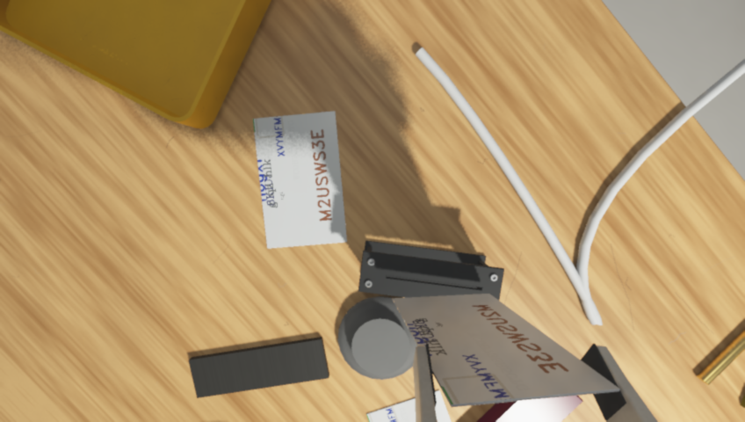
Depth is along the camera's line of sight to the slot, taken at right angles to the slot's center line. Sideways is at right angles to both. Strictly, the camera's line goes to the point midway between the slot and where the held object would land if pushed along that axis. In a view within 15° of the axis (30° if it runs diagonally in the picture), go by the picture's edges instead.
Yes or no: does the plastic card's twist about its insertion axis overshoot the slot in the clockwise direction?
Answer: No

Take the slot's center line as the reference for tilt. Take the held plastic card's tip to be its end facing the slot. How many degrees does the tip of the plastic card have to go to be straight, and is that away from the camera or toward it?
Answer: 6°, away from the camera

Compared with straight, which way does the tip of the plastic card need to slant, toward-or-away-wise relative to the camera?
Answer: Away from the camera

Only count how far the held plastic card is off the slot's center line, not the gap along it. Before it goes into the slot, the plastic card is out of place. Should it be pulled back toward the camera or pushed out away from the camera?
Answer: Pulled back

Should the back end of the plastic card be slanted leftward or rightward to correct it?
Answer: It should be slanted leftward.
